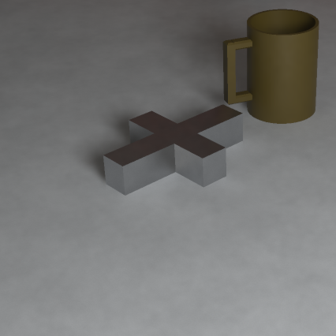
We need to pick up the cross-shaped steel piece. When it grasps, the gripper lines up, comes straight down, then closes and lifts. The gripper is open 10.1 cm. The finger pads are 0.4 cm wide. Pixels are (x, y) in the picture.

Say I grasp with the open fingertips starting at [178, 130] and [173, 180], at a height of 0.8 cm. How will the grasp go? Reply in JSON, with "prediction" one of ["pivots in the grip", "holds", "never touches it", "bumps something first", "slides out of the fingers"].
{"prediction": "holds"}
